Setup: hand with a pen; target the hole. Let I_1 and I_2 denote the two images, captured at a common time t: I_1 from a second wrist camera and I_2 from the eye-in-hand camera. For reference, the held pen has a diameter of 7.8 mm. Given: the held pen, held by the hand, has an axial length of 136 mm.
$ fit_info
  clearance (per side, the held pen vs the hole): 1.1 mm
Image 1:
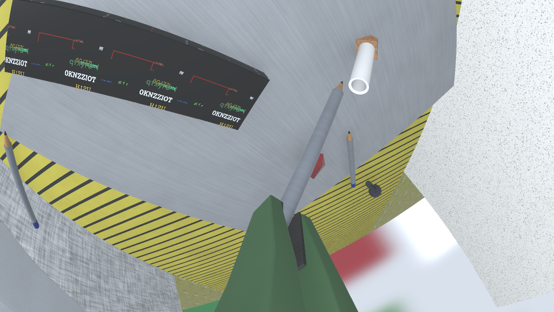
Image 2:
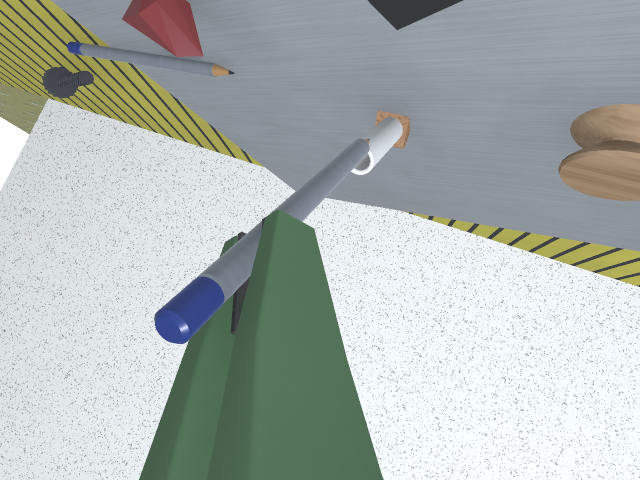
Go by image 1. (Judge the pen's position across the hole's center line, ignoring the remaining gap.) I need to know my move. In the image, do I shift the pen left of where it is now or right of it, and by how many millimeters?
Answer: Right of it, 11.3 mm
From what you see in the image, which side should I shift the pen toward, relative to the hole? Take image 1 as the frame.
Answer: The right
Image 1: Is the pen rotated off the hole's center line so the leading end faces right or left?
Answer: Right
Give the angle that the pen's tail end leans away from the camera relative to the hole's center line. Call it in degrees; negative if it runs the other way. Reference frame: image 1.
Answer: -1
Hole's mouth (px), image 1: [358, 86]
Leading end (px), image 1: [342, 81]
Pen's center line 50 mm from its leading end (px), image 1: [319, 135]
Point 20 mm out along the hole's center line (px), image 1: [353, 105]
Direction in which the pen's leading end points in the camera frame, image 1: [0.41, -0.77, 0.49]
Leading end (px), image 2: [368, 139]
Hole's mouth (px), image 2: [359, 160]
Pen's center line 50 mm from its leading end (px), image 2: [330, 176]
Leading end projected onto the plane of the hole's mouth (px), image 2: [369, 139]
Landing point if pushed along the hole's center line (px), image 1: [342, 80]
